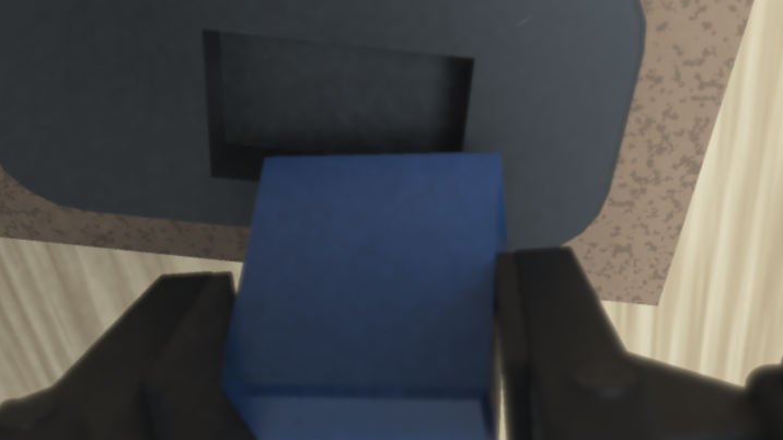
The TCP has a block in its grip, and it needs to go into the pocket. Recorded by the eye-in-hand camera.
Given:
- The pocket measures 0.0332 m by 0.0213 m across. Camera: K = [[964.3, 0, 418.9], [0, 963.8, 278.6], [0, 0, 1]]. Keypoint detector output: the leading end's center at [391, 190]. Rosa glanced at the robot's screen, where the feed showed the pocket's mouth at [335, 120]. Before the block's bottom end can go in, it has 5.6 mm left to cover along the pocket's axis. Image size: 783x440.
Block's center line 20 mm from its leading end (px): [375, 327]
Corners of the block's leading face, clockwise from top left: [276, 156], [492, 151], [499, 222], [303, 224]
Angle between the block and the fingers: 36°
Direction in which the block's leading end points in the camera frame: [0.08, -0.85, 0.52]
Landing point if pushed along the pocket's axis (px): [395, 167]

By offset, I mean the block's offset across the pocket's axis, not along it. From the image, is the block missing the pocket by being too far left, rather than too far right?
No

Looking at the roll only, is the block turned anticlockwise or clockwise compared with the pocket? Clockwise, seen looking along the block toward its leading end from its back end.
Anticlockwise

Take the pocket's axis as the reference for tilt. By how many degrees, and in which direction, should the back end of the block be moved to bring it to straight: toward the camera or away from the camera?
19°, toward the camera

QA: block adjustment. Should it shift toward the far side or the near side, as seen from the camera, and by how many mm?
Near side, 5.0 mm
